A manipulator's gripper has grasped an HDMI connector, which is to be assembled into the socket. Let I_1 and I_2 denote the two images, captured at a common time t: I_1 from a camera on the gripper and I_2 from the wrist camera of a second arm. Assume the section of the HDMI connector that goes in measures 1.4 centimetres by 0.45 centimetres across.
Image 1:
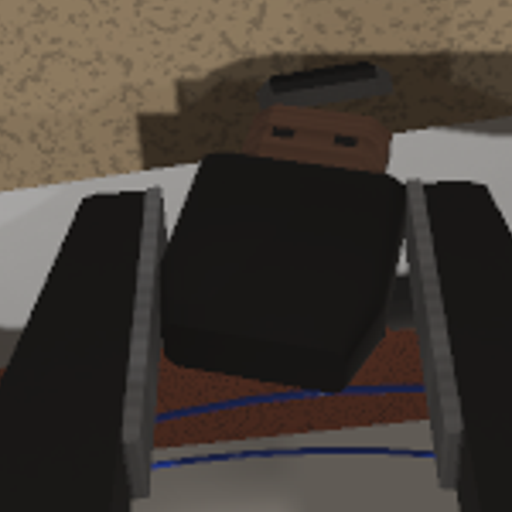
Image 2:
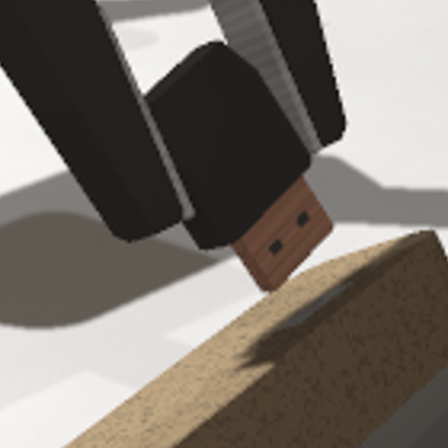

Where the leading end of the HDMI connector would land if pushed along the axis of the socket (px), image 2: [316, 305]
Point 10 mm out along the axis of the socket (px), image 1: [323, 148]
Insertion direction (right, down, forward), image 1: [0.03, -0.60, 0.80]
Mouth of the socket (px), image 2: [315, 305]
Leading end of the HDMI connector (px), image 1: [323, 125]
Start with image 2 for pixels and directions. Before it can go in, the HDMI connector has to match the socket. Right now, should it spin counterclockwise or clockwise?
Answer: counterclockwise
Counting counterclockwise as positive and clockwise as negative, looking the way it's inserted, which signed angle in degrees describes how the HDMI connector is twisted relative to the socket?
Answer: -11°
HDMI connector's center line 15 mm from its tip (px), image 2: [234, 168]
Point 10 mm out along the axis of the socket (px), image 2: [283, 237]
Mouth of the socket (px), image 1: [323, 85]
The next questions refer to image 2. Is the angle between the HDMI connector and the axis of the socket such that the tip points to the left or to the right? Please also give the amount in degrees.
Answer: 7° right
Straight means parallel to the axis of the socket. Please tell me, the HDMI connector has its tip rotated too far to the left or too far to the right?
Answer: Too far to the right.
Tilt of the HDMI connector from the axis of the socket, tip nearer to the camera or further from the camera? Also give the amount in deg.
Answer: 9° further
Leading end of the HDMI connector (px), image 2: [295, 261]
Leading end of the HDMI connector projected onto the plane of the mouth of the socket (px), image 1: [323, 86]
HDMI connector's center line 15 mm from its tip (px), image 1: [290, 233]
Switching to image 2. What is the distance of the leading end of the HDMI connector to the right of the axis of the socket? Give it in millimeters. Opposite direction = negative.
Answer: 0
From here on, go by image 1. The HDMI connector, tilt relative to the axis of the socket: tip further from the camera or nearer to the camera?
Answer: Nearer
